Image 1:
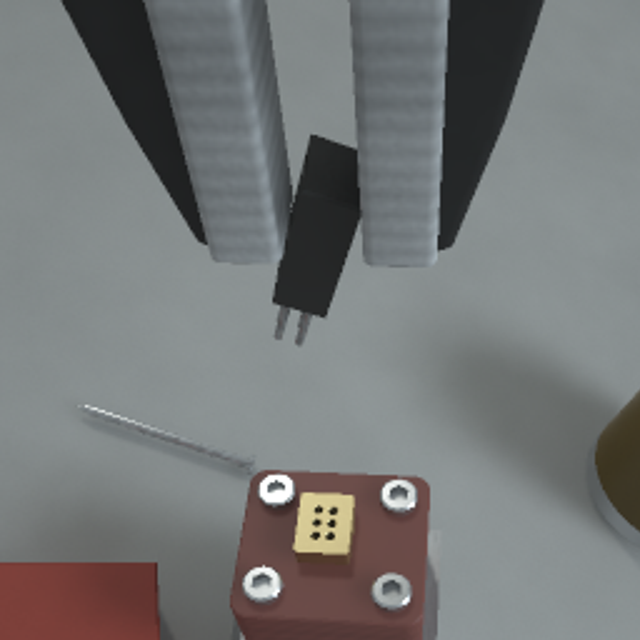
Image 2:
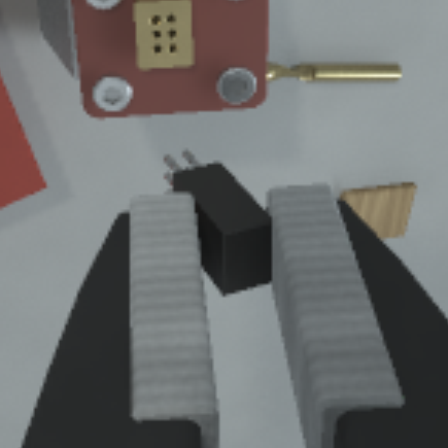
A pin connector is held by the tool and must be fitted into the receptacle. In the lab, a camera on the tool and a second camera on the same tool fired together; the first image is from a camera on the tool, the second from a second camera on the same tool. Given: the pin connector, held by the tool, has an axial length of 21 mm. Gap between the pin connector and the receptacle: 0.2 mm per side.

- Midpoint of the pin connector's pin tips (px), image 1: (291, 323)
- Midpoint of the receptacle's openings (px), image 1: (324, 522)
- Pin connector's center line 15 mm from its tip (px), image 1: (321, 221)
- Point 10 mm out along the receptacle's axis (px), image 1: (318, 489)
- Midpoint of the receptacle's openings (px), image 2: (164, 34)
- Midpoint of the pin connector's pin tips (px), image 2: (177, 173)
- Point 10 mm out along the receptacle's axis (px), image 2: (166, 59)
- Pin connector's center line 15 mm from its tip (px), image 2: (226, 232)
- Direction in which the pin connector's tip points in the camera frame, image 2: [-0.33, -0.51, 0.80]
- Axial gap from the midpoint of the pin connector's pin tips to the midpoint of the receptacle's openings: 45.1 mm
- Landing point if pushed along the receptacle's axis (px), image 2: (164, 34)
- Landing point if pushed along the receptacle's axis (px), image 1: (324, 522)
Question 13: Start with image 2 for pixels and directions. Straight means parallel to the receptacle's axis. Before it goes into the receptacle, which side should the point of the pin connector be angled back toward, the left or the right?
It should be angled back toward the right.
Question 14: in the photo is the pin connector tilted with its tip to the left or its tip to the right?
left
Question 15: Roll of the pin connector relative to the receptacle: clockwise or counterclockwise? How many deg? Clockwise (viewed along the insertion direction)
0°
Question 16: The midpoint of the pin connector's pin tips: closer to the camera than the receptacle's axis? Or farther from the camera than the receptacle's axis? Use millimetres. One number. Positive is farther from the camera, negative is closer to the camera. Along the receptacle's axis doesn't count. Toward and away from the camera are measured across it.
0.0
